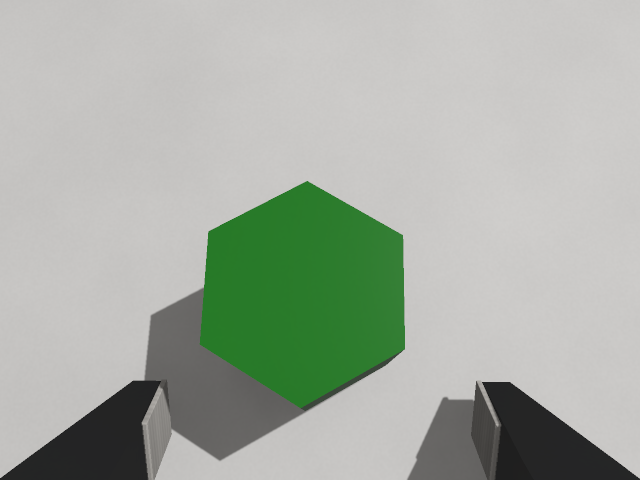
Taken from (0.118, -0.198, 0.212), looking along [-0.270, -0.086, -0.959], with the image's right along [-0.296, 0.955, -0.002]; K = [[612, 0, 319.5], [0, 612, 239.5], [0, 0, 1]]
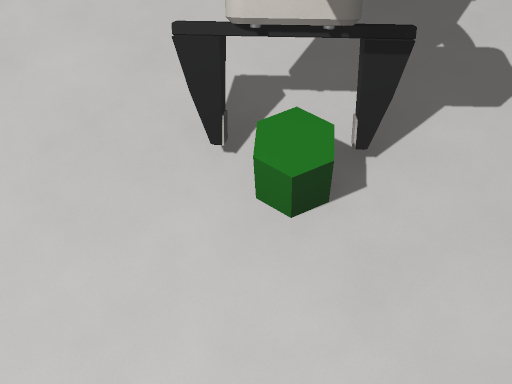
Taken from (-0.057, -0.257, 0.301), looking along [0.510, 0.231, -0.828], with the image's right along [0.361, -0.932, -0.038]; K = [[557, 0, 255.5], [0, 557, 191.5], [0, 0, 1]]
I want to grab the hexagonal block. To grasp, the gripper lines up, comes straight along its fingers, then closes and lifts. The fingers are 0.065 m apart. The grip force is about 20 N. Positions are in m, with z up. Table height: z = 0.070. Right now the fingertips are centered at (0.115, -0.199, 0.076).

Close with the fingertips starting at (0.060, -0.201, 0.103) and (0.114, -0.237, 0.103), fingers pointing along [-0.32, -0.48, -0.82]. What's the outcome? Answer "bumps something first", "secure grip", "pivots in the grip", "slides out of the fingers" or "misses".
slides out of the fingers
